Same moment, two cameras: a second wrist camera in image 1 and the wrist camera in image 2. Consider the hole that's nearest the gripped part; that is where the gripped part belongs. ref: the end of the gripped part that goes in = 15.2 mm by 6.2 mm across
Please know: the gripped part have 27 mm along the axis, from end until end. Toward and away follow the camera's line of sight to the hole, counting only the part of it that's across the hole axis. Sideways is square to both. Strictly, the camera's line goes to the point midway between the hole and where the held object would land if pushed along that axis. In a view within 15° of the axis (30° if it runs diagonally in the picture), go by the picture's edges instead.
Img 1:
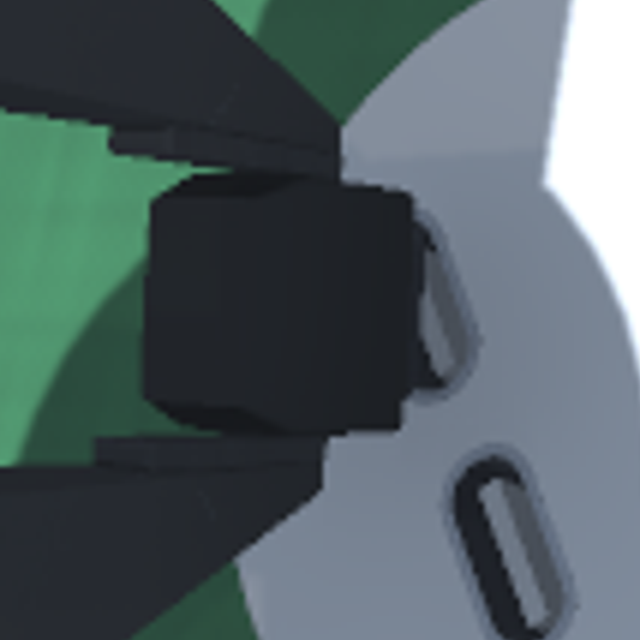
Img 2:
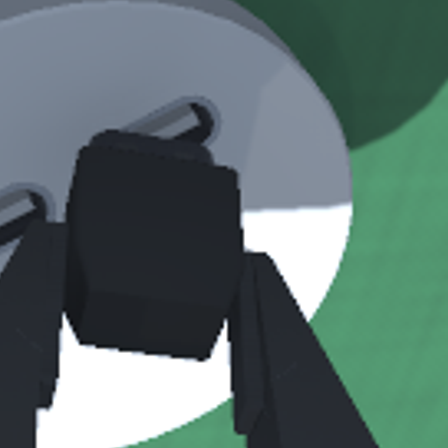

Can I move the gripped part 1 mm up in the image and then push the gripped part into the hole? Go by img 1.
Not yet. Tilt the gripped part's rear end 10° up in the image and 13° away from the camera, pivoting on its tip. Twist it 34° counterclockwise, as seen from its rear end. Then make that move, and push it straight in.
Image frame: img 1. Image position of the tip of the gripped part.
(389, 311)
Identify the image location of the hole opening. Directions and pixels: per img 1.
(417, 304)
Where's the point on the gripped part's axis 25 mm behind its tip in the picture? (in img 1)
(214, 301)
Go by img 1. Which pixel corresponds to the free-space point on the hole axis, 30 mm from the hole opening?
(170, 190)
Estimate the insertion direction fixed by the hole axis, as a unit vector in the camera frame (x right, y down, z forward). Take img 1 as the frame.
[0.47, 0.28, 0.84]
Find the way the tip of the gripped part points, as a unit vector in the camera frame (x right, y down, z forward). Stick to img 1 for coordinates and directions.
[0.35, 0.04, 0.94]
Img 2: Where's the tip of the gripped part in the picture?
(150, 154)
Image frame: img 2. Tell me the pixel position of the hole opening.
(154, 144)
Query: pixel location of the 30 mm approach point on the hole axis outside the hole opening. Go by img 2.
(231, 299)
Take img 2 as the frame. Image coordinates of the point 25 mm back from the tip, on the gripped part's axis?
(150, 309)
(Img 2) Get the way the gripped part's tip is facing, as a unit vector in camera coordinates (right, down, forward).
[0.00, -0.50, 0.86]
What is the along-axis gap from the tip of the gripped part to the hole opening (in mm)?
3 mm
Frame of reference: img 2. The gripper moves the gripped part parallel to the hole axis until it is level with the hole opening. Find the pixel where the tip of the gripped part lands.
(144, 141)
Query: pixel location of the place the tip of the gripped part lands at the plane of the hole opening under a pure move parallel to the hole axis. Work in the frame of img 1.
(411, 320)
